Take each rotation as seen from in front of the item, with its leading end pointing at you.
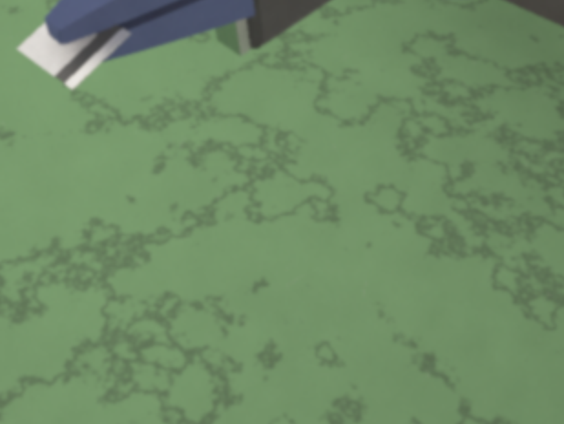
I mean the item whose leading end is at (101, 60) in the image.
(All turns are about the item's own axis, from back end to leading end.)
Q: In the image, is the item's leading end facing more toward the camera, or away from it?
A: toward
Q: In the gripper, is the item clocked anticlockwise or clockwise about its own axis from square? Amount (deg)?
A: anticlockwise, 13.2°
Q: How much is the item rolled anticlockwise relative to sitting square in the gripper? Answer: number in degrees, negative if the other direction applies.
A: 13.2
